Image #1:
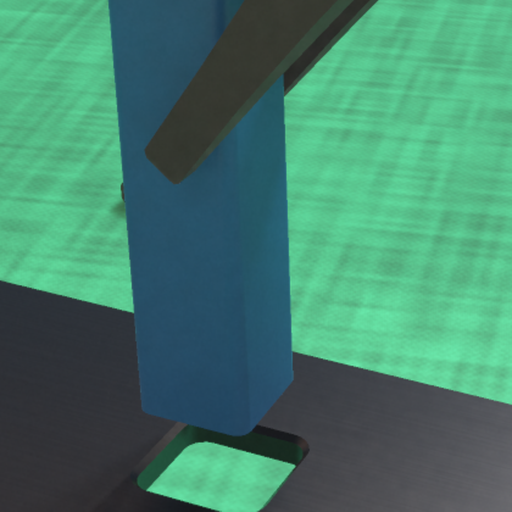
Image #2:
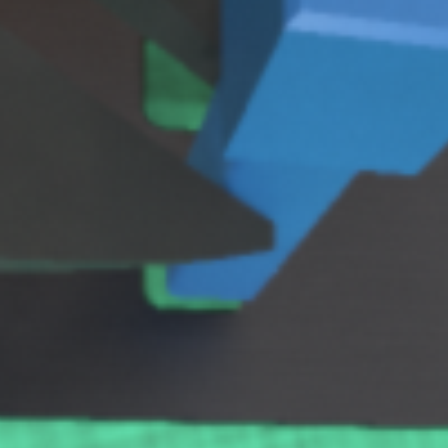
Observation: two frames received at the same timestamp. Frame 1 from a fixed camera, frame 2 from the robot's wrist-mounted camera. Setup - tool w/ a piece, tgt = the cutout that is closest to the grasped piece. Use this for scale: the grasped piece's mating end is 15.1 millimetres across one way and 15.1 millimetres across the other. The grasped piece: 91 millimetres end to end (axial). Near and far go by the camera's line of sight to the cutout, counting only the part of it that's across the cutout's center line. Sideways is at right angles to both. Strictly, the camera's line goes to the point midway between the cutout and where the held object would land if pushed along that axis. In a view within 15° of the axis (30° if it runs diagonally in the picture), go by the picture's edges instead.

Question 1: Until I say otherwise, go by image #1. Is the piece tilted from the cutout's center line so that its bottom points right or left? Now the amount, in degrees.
Right, 1.3°

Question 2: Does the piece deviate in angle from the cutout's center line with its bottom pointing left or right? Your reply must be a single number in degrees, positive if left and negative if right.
-1.3

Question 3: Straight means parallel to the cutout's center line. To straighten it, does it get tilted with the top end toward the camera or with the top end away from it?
Top away

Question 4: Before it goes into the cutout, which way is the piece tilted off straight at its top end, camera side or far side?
Camera side

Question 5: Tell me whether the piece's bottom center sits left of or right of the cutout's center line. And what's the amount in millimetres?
0 mm

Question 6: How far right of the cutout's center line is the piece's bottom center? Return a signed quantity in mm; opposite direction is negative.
0

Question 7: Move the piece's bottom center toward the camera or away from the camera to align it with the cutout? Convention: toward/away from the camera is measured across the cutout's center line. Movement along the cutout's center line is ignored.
Toward

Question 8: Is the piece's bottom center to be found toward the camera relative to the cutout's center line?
No
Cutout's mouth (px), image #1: (221, 461)
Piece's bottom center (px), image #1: (218, 392)
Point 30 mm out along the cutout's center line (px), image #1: (215, 254)
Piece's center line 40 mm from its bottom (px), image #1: (202, 104)
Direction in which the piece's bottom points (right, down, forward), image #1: [0.01, 0.87, 0.48]
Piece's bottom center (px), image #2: (211, 253)
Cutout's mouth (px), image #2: (196, 257)
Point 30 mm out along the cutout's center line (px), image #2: (229, 202)
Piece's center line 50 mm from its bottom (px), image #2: (287, 124)
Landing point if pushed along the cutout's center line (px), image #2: (202, 267)
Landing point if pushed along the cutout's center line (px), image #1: (220, 452)
